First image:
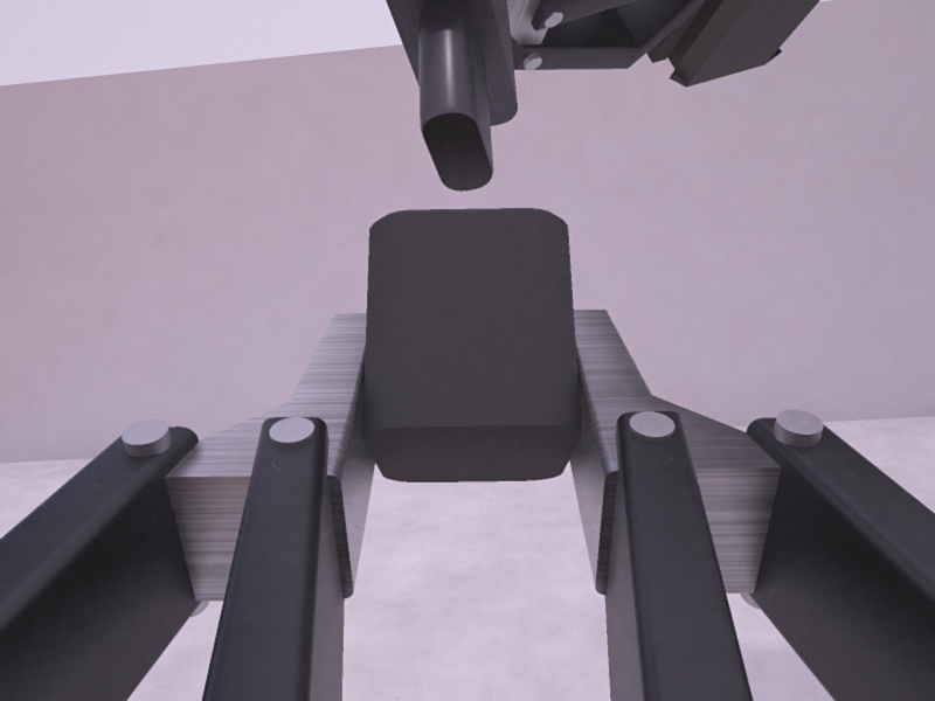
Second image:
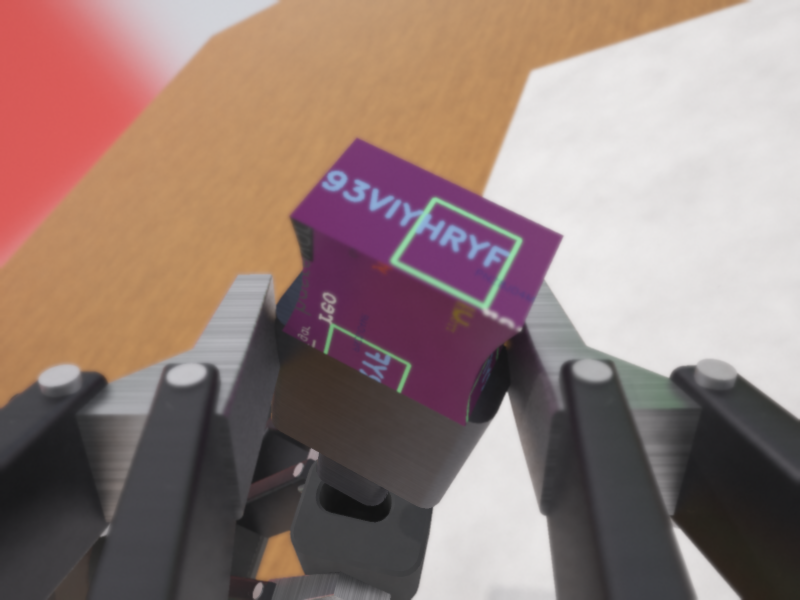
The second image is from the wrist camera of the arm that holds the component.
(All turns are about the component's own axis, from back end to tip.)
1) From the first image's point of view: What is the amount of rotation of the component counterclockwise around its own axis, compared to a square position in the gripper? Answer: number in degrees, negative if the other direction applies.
27
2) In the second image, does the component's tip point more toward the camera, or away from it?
Away
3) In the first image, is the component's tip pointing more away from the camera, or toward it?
Toward
